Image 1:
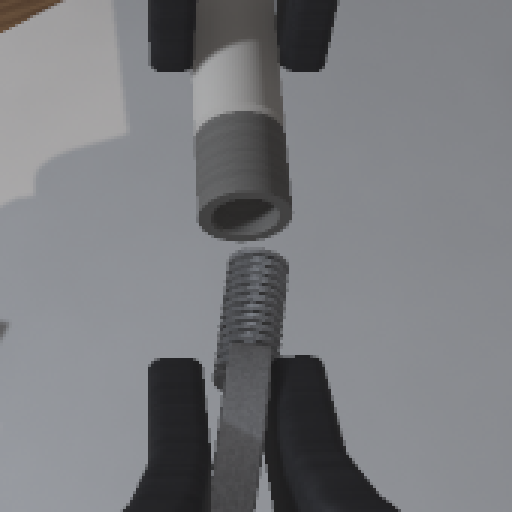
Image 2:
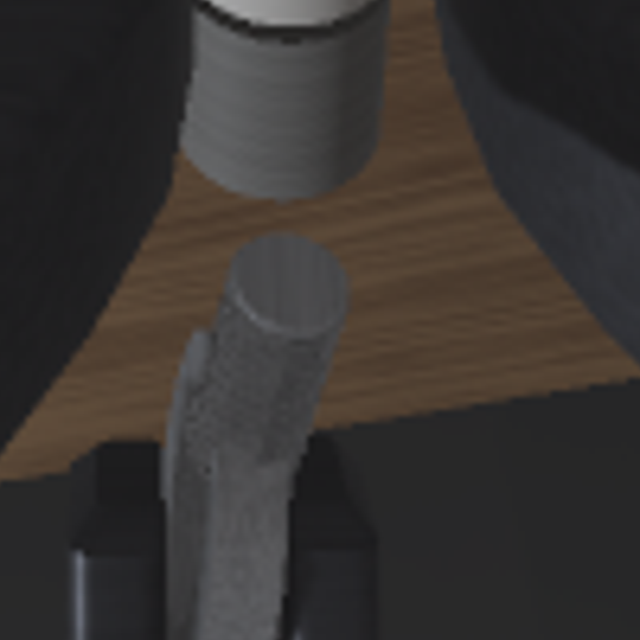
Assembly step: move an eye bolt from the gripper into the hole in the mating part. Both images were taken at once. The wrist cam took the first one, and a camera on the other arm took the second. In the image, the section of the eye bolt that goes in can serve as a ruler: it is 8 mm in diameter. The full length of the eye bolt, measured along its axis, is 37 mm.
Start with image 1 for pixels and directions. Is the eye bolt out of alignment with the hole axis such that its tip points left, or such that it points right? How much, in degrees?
right, 9°

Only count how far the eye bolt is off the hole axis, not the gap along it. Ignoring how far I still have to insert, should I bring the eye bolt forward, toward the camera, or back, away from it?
I should bring it back.
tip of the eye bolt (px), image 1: [258, 262]
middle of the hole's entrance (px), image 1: [245, 217]
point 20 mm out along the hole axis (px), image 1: [254, 353]
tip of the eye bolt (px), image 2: [291, 280]
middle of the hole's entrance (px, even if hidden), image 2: [278, 120]
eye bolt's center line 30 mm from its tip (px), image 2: [206, 566]
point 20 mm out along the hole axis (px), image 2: [268, 335]
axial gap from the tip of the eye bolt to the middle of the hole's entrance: 9.5 mm
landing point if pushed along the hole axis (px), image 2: [296, 173]
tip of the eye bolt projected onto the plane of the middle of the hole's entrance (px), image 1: [254, 199]
